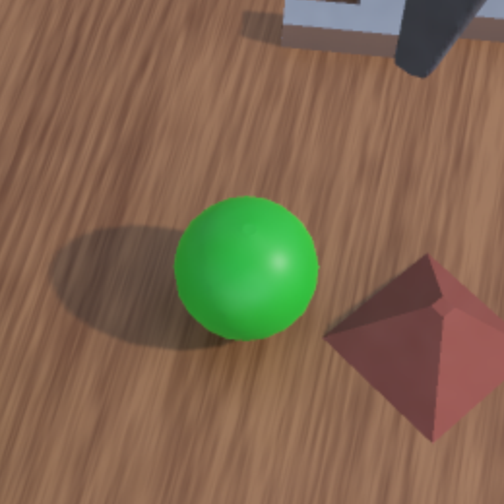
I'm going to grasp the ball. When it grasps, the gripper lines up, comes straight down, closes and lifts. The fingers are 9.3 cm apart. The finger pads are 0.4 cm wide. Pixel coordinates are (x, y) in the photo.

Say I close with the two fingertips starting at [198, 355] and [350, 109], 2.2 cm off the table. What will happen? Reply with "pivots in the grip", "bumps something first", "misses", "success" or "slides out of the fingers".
success
